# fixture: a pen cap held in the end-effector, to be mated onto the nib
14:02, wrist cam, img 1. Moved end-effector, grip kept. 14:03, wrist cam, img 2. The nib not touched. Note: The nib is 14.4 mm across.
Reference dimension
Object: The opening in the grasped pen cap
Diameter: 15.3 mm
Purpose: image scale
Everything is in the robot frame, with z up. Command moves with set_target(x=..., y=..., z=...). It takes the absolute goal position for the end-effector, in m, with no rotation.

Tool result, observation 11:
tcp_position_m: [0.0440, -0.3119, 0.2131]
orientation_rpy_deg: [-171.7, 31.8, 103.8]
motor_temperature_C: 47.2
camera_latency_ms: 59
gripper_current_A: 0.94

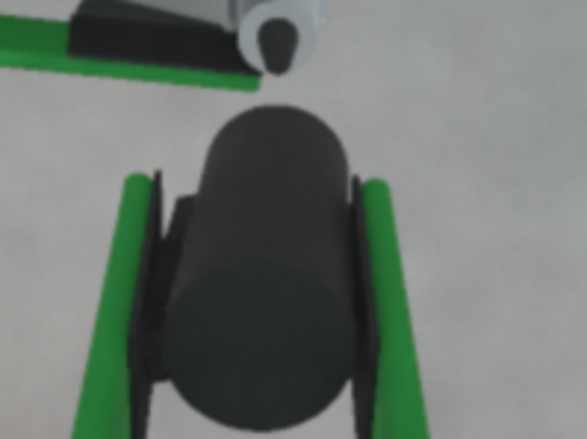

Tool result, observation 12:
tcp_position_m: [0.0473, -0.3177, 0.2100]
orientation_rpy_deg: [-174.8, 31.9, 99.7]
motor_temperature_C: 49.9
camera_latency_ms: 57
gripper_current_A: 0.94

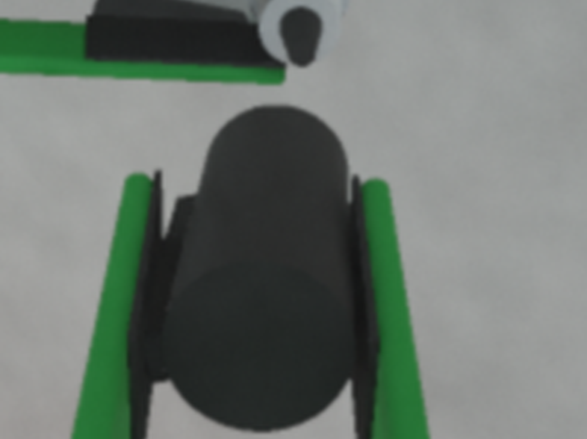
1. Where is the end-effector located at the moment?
[0.0473, -0.3177, 0.2100]
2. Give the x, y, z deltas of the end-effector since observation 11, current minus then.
[0.0033, -0.0058, -0.0031]
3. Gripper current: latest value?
0.94 A
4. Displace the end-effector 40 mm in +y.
set_target(x=0.0473, y=-0.2777, z=0.2100)
